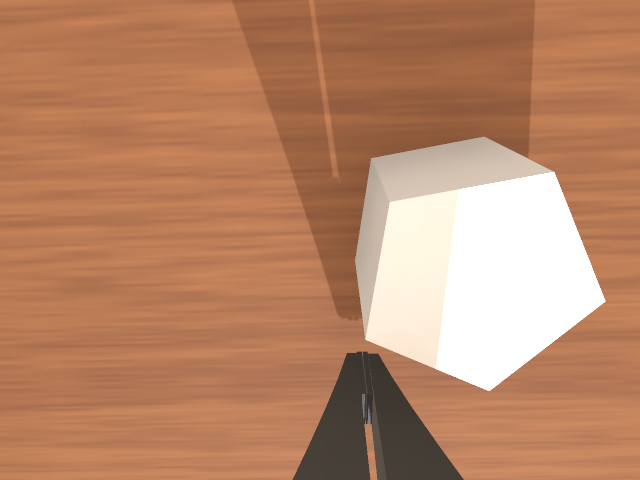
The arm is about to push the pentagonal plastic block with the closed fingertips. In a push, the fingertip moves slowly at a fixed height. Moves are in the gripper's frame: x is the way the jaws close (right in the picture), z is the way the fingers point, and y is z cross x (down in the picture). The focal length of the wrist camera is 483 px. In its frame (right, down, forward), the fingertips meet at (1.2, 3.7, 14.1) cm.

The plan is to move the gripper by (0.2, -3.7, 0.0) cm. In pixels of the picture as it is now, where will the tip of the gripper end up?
(373, 246)

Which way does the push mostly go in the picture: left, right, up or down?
up

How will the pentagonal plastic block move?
It slides, and turns clockwise by about 20° (seen from above).
